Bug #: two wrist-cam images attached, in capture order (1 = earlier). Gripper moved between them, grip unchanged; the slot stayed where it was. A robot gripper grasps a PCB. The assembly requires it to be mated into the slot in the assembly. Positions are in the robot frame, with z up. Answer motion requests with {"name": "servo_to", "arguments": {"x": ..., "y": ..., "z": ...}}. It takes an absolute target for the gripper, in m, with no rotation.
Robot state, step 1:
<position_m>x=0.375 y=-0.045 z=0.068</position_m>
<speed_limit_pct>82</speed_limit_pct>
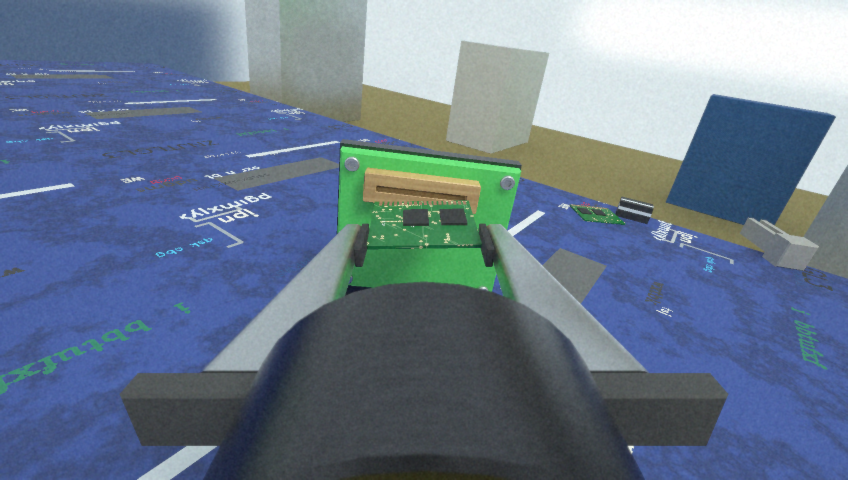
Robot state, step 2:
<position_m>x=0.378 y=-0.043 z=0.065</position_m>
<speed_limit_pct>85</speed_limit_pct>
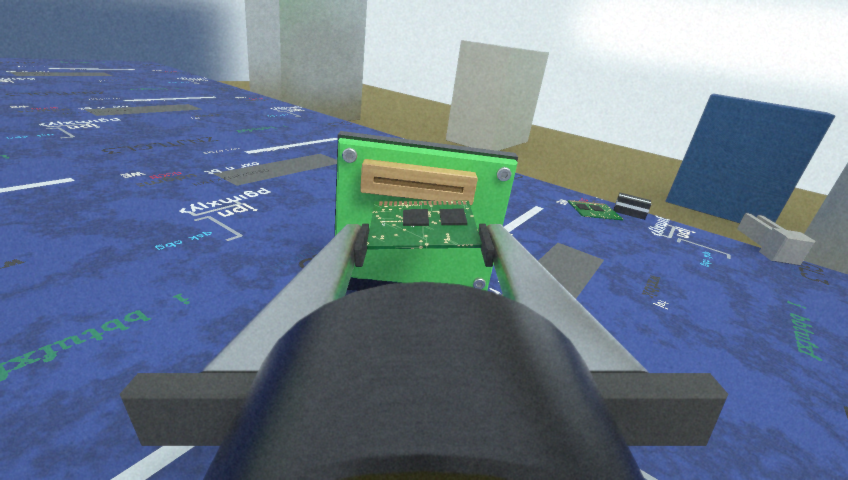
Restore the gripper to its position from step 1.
{"name": "servo_to", "arguments": {"x": 0.375, "y": -0.045, "z": 0.068}}
